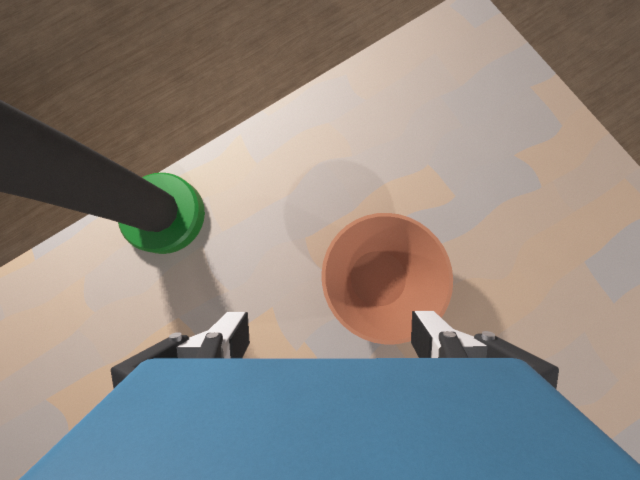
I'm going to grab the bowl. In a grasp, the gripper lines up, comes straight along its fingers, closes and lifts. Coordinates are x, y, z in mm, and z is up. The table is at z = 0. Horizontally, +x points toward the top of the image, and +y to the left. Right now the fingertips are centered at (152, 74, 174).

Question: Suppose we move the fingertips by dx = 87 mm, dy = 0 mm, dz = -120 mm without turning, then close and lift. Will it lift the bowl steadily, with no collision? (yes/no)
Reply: no

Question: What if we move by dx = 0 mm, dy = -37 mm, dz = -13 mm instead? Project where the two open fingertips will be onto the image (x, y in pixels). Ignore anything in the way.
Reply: (323, 325) and (475, 324)

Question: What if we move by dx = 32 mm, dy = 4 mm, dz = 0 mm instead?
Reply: (244, 263) and (400, 261)
